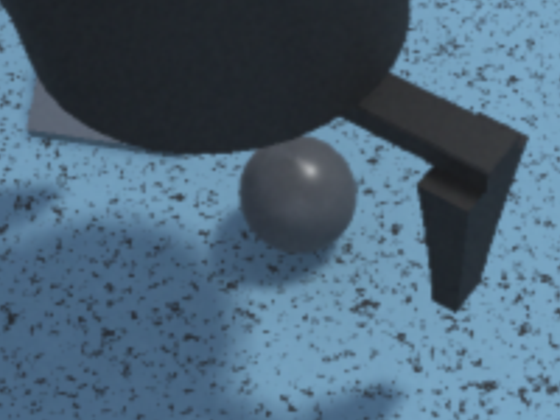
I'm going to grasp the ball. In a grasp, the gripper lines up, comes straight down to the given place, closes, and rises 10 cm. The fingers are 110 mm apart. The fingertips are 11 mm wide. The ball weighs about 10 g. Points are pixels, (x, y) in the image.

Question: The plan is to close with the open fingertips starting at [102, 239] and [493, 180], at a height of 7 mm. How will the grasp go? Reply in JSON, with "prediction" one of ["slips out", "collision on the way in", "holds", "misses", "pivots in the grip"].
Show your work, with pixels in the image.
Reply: Way in: clear.
The fingers overlap it by 25 mm from their tips.
Width at the pads: 31 mm
Once gripped, the pads press on it head-on.
Weight: about 10 g
Center of mass: [298, 194], 2 mm horizontally from the middle of where it's gripped
The pads can hold that.
Answer: {"prediction": "holds"}
